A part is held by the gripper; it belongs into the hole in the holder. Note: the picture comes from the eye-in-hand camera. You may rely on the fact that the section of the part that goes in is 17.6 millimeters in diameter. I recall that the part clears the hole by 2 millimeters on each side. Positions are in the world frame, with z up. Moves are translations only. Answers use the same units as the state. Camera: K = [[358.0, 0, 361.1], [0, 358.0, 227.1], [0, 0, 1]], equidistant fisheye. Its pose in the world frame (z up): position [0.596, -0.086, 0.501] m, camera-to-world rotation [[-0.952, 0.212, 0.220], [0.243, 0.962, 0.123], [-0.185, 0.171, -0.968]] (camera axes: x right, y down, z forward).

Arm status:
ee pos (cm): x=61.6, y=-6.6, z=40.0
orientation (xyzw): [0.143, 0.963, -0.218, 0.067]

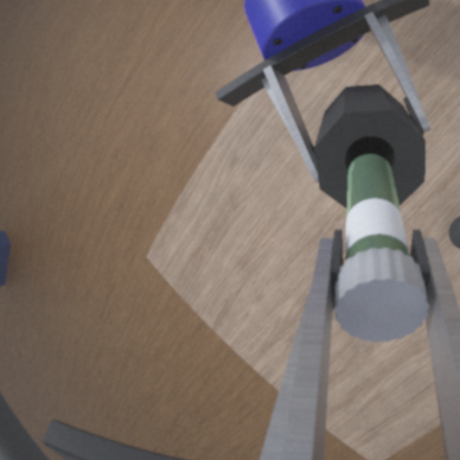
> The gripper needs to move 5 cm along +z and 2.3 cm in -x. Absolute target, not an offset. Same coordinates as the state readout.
x=59.3, y=-6.6, z=45.0

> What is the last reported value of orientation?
[0.143, 0.963, -0.218, 0.067]
